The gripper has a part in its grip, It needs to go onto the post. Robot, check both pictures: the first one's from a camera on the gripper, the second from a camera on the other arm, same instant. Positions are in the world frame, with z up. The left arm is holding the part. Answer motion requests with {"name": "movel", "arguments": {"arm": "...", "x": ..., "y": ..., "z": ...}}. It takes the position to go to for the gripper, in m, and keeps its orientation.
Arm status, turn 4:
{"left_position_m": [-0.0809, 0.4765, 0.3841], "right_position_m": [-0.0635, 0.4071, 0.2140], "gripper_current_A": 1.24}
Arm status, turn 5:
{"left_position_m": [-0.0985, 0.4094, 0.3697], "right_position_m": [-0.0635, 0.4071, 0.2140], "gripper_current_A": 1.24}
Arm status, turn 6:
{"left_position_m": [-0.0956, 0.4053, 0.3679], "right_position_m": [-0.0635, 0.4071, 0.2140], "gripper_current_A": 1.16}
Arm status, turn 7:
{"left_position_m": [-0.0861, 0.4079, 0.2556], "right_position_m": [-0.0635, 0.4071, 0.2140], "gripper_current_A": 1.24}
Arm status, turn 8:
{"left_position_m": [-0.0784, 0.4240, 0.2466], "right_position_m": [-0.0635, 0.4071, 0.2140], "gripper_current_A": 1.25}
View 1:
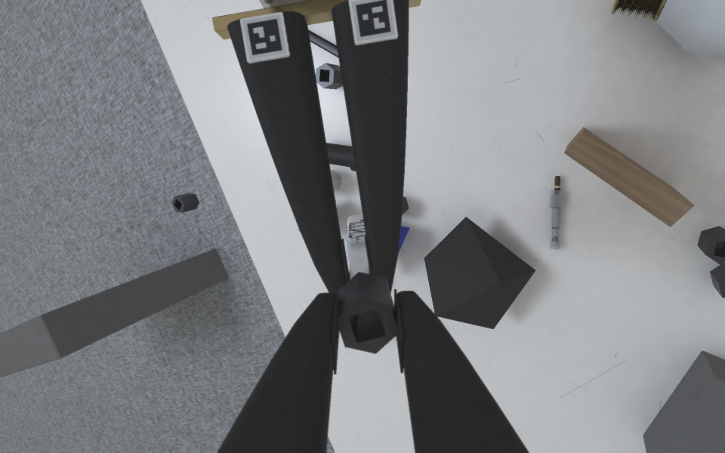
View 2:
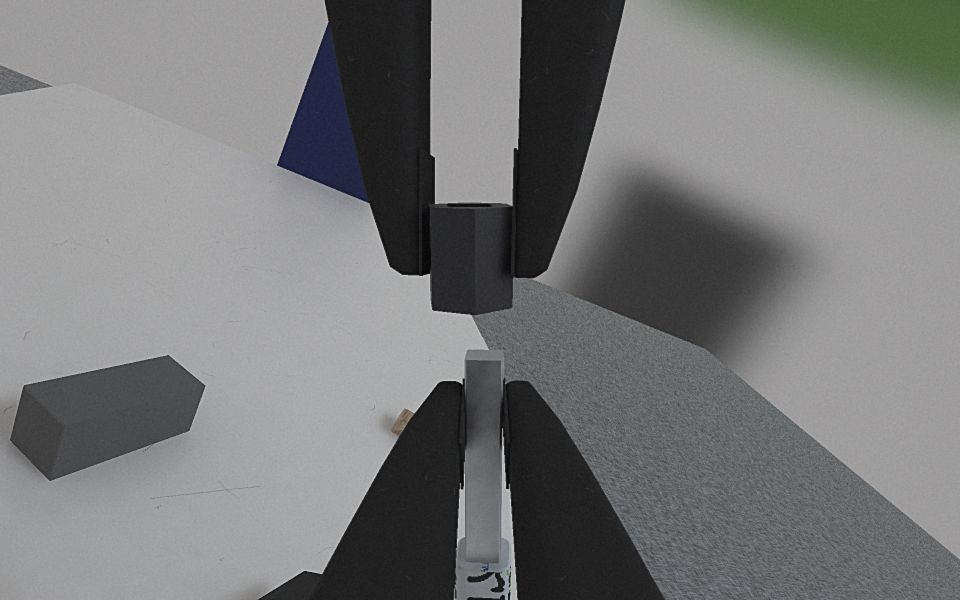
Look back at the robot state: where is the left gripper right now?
[-0.0784, 0.4240, 0.2466]
